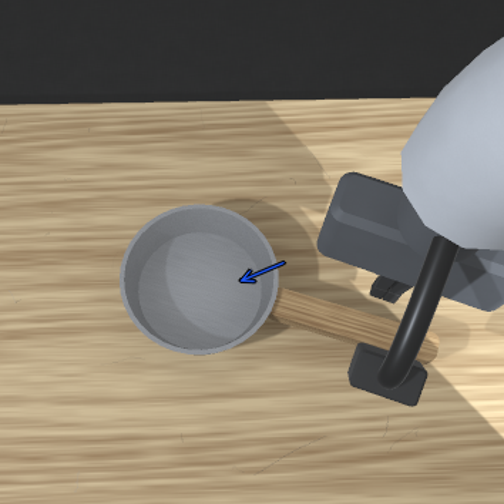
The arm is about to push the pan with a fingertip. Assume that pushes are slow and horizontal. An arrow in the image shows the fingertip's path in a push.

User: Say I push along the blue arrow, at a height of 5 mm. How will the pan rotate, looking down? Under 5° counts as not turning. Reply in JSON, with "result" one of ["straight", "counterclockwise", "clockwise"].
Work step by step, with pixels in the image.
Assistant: The push goes from (283, 262) to (241, 280).
In the image, it goes mostly left.
The center of mass is at (215, 290).
The push's line passes through the center of mass.
Pushing left, through the center of mass, slides it with almost no turn.
Answer: {"result": "straight"}
